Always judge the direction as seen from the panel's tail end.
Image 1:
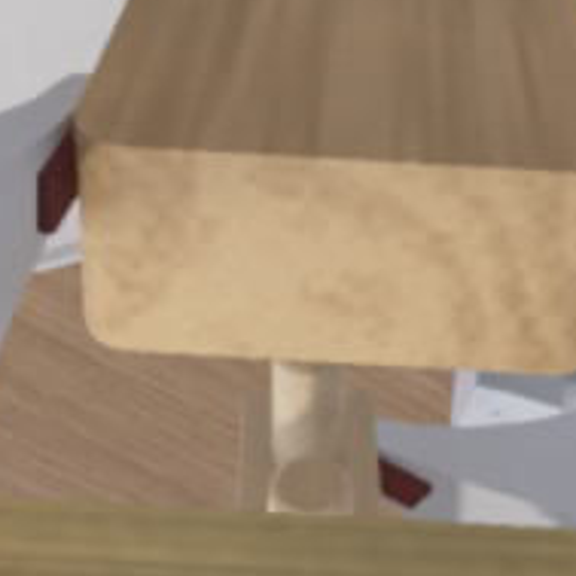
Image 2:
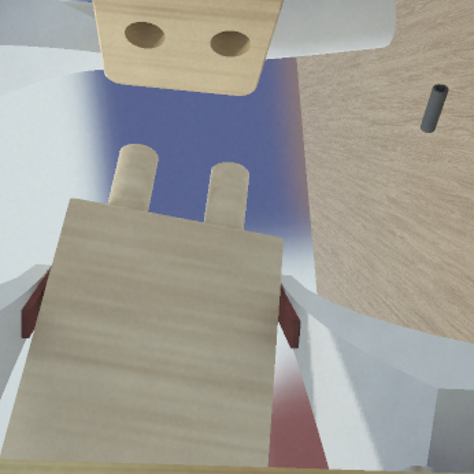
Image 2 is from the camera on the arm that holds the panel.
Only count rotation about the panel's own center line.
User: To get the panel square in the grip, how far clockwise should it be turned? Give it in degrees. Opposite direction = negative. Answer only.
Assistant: -4.8
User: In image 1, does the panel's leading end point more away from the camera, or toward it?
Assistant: toward
